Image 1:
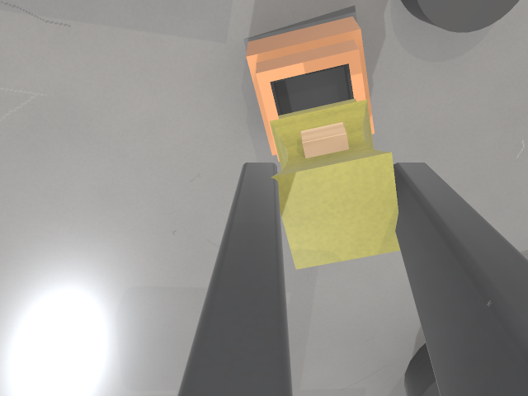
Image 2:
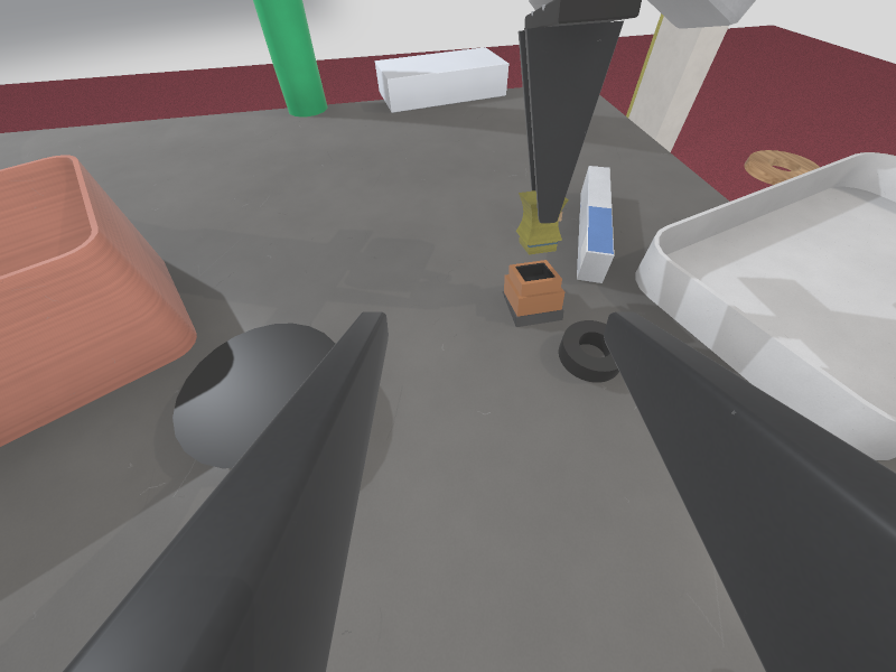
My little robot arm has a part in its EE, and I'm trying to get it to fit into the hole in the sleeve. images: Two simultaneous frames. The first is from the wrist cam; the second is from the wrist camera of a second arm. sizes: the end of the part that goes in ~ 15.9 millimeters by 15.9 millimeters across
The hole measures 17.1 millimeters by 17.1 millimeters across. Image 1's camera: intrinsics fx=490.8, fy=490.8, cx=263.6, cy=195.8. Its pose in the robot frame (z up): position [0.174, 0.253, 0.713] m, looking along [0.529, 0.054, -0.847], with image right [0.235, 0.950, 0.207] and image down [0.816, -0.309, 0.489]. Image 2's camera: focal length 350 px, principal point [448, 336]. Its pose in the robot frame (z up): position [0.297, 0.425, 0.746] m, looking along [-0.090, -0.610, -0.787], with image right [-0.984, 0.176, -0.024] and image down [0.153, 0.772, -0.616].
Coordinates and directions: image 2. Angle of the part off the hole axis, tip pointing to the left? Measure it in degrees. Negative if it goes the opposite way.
0.0
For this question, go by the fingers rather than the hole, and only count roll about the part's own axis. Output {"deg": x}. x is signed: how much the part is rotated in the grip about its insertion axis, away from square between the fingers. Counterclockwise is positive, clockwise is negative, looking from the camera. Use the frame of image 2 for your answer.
{"deg": 13.6}
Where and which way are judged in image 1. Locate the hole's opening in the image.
[316, 109]
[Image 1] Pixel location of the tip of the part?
[322, 139]
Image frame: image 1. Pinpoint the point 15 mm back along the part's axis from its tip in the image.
[330, 175]
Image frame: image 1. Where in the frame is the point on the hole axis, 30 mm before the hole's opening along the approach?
[330, 172]
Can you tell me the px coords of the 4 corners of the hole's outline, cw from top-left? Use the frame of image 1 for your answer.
[273, 83], [346, 66], [356, 133], [288, 147]
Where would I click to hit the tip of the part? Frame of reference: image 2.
[537, 247]
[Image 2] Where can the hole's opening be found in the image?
[534, 271]
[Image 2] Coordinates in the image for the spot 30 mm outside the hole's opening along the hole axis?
[540, 222]
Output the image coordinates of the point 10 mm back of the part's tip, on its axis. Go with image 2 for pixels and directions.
[538, 230]
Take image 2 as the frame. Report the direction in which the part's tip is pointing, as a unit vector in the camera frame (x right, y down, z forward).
[0.06, 0.77, 0.64]
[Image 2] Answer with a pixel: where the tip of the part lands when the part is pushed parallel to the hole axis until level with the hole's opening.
[534, 271]
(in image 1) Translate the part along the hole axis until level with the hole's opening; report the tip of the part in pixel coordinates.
[316, 110]
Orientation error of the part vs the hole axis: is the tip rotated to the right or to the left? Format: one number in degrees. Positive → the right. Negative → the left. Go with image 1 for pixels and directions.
0.0
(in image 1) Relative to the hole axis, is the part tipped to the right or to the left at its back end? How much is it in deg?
0.0°
